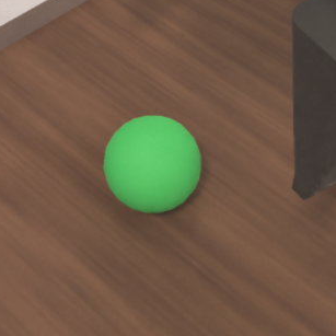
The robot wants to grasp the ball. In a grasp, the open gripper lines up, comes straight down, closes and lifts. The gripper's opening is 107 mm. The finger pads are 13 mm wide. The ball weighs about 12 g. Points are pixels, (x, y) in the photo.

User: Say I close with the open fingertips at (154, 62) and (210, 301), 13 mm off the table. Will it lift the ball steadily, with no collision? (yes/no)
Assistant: yes
